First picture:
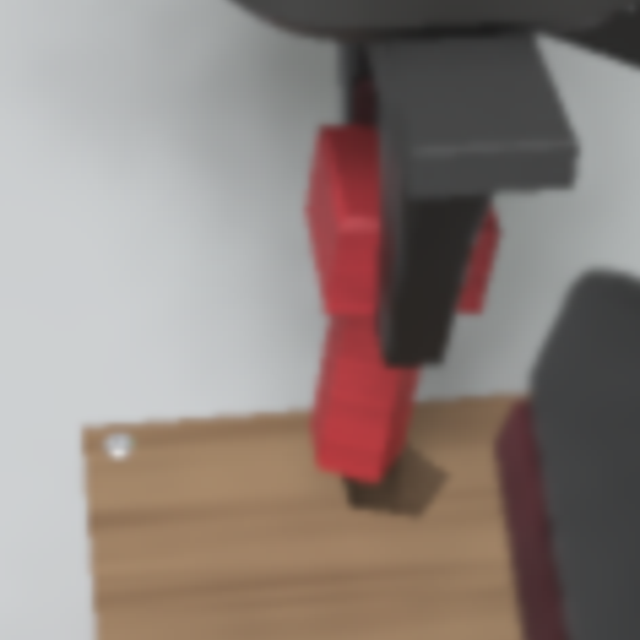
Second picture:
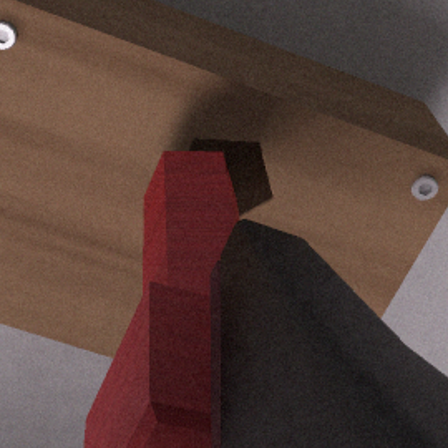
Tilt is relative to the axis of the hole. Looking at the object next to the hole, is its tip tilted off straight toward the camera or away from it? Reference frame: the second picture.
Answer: Its tip is tilted off toward the camera.

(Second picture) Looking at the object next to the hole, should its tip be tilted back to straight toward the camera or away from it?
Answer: Its tip should be tilted back away from the camera.

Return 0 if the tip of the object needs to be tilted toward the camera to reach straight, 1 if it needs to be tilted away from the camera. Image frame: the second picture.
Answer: 1

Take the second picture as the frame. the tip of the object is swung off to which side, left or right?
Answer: left

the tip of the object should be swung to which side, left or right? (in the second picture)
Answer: right

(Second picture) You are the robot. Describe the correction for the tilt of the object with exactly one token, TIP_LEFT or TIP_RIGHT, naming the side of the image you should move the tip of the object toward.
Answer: TIP_RIGHT

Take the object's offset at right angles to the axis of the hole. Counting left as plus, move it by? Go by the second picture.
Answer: -5.1 mm

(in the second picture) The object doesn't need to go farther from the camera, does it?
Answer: Yes, it does.

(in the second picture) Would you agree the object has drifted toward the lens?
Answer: Yes

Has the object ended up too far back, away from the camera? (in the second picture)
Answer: No
